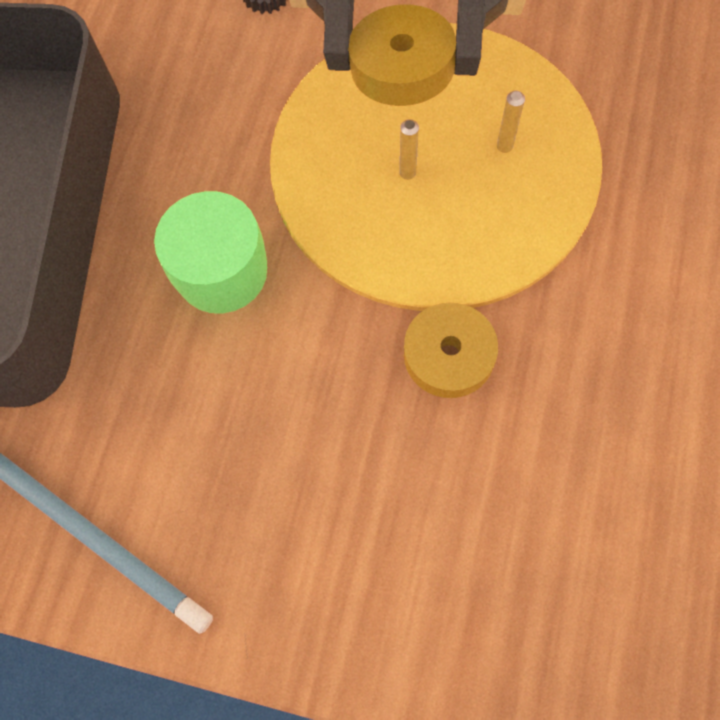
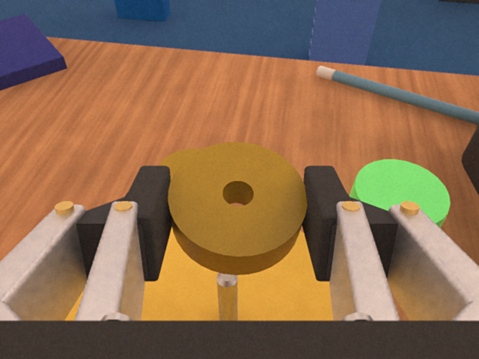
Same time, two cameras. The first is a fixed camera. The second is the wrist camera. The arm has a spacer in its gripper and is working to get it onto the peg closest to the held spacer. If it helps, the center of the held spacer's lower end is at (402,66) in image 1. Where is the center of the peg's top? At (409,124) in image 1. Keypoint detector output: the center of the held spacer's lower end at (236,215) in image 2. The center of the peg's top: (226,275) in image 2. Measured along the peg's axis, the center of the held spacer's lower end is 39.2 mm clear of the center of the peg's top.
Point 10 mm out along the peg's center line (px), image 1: (410,111)
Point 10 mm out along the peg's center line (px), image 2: (226,262)
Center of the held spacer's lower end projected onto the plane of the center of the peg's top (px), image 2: (236,276)
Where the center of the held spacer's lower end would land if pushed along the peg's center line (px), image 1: (401,123)
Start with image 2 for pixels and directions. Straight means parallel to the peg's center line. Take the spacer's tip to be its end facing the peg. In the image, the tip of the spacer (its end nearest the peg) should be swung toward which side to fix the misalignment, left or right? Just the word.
right
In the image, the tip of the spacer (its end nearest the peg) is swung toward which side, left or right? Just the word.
left
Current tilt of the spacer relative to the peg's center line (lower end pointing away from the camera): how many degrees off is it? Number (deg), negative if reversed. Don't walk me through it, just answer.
6
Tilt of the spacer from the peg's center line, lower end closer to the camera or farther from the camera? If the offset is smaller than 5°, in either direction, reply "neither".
Farther
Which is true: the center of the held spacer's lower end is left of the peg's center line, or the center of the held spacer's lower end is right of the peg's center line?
Right
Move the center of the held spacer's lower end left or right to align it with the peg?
Left
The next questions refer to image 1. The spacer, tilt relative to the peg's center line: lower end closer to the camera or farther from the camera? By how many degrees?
6° closer
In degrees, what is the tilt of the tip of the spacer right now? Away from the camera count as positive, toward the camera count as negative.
-6°
